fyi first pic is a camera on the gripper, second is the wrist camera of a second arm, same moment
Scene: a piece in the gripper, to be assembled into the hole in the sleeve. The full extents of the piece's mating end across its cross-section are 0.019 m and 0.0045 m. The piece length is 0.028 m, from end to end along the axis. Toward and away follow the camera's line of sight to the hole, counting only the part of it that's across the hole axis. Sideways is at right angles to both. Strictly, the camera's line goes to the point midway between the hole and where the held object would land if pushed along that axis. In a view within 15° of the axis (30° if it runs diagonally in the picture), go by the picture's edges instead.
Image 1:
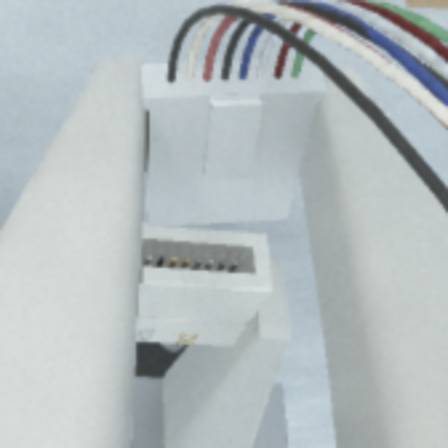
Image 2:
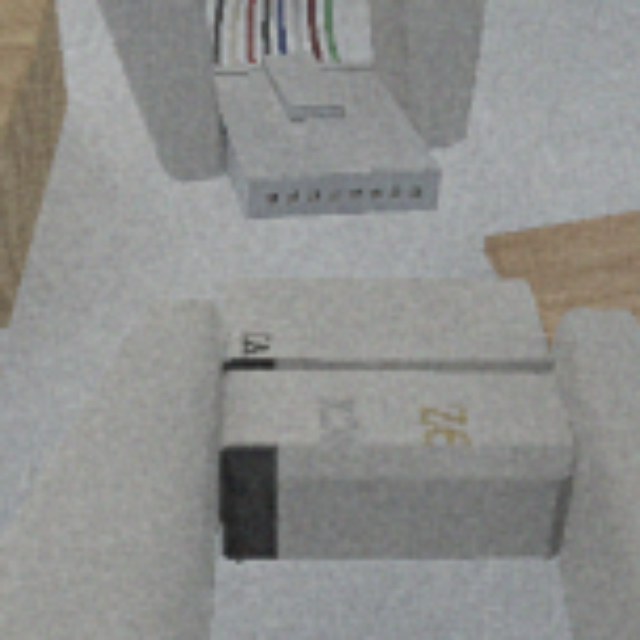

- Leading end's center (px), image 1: [216, 210]
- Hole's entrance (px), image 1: [195, 256]
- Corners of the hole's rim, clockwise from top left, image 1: [133, 237], [253, 246], [256, 274], [134, 265]
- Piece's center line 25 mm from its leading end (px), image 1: [231, 92]
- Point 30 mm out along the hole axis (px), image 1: [250, 144]
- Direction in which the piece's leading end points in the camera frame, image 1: [0.00, 0.60, 0.80]
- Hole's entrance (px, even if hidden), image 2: [375, 329]
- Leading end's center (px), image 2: [345, 195]
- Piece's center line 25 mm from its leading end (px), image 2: [289, 92]
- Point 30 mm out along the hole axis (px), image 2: [353, 169]
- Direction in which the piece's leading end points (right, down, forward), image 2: [0.18, 0.60, -0.78]
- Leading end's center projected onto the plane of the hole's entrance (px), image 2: [357, 298]
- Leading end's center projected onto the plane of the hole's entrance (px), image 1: [185, 272]
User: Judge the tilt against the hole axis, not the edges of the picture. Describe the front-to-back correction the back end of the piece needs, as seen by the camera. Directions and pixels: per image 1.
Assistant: Leaning away from the camera
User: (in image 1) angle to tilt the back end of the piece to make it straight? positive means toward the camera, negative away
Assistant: -5°
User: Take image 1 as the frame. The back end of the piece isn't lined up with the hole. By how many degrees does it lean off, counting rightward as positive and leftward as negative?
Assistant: -10°
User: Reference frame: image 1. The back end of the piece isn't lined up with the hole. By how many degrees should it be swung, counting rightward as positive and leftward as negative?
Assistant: +10°
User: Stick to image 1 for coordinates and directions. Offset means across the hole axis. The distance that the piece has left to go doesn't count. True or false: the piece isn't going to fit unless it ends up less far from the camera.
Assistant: False
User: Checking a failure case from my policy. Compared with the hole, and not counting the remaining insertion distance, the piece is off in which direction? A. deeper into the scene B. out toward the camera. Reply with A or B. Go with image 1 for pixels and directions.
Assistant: B
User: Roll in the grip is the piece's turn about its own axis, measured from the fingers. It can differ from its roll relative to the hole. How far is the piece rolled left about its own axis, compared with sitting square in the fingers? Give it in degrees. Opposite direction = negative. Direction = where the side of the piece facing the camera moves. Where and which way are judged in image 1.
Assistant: -5
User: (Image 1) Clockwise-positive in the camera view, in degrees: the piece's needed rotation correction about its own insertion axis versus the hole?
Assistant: 2°
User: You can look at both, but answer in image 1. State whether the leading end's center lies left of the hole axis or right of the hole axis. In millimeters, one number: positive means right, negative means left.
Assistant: 0
